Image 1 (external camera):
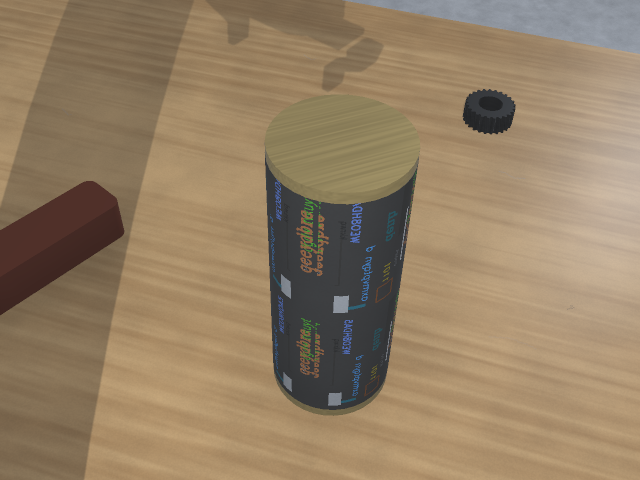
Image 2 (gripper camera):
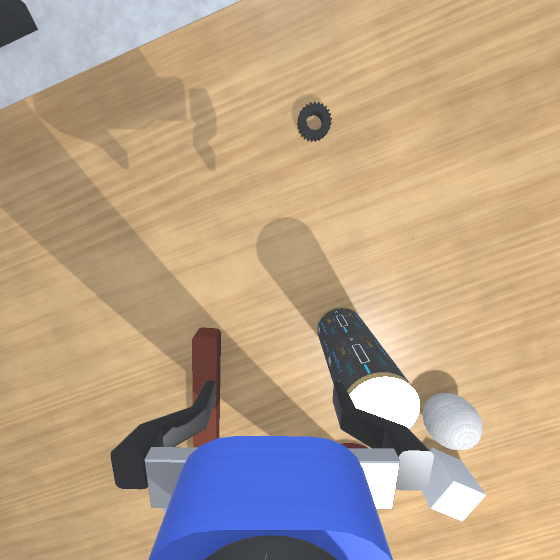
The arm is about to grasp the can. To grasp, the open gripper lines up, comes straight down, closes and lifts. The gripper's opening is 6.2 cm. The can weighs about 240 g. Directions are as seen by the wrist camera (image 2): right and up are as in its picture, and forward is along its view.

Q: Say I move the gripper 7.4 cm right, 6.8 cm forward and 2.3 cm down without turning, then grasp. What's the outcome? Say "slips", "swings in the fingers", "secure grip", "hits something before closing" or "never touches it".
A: secure grip
